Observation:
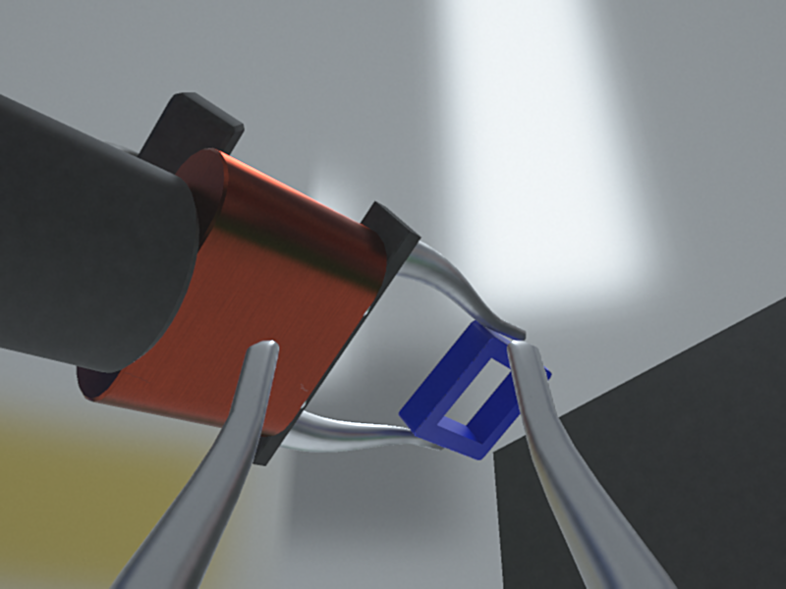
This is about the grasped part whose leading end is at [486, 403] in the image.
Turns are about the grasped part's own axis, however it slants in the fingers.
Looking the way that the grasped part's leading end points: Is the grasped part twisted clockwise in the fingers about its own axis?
no

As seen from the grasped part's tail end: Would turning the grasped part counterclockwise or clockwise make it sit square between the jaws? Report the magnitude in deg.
clockwise, 5.3°

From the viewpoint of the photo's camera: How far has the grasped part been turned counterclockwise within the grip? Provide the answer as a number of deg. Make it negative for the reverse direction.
-5.3
